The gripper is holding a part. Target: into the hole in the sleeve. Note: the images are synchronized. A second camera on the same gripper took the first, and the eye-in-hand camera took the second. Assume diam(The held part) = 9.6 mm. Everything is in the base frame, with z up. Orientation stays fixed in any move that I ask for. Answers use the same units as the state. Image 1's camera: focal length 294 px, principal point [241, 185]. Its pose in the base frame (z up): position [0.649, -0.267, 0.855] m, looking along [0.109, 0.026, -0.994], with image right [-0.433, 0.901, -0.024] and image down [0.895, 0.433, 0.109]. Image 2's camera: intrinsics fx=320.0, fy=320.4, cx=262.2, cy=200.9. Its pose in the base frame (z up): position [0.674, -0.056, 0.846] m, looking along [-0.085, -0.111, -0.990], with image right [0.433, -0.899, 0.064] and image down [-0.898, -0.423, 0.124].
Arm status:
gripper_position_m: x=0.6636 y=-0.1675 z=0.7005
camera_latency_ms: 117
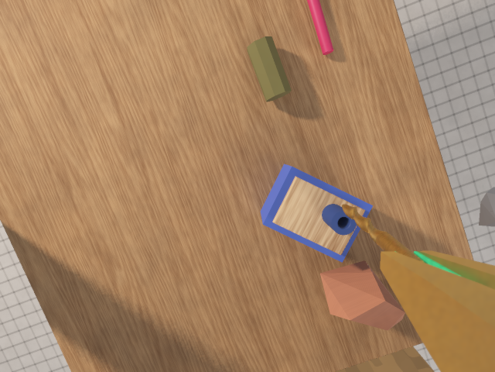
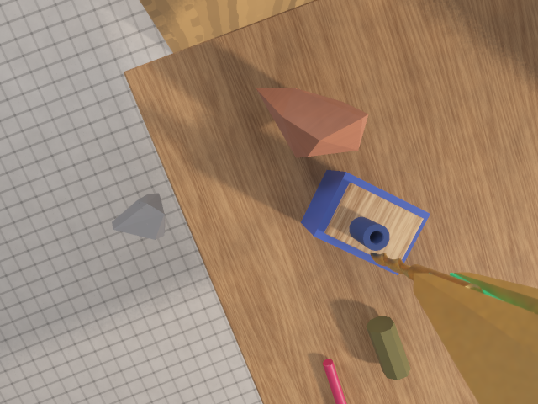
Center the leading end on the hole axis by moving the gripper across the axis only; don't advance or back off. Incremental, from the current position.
x=0.0125 y=0.0050 z=0.0000
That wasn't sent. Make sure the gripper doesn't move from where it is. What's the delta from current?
x=0.0000 y=0.0000 z=0.0000
